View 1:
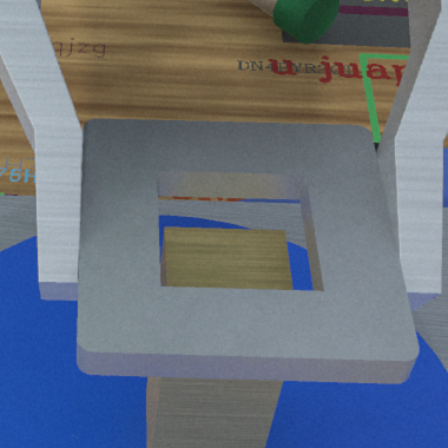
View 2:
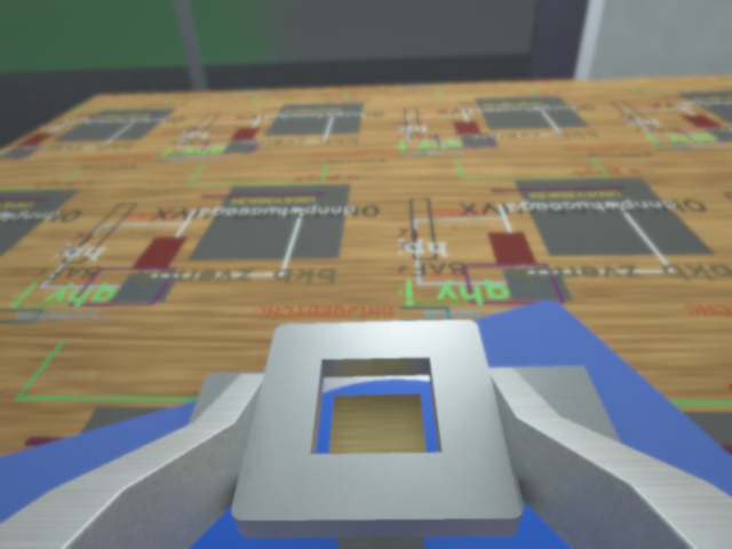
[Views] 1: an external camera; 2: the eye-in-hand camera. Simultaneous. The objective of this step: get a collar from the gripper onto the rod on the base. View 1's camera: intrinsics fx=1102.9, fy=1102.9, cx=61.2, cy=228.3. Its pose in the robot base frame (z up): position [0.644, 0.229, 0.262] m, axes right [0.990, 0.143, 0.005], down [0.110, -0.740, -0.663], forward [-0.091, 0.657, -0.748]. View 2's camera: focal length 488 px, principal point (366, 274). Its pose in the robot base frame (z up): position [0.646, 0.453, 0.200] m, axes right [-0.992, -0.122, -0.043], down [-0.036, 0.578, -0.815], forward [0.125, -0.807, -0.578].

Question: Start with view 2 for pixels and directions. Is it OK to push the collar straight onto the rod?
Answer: Yes. It's lined up and straight, so guide it straight on.
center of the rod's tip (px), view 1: (228, 275)
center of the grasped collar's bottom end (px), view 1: (232, 252)
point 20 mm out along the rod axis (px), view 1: (241, 207)
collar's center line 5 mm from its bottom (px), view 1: (235, 236)
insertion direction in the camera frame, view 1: [0.00, 0.66, 0.75]
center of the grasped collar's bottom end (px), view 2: (376, 419)
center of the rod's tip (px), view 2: (377, 430)
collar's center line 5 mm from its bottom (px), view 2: (376, 407)
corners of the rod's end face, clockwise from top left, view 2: (333, 395), (420, 393), (428, 472), (327, 474)
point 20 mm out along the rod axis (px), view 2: (374, 379)
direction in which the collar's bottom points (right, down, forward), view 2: [0.04, 0.81, 0.58]
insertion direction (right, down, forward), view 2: [0.04, 0.82, 0.58]
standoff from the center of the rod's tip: 5.7 mm
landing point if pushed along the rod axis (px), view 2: (377, 433)
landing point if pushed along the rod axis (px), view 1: (228, 271)
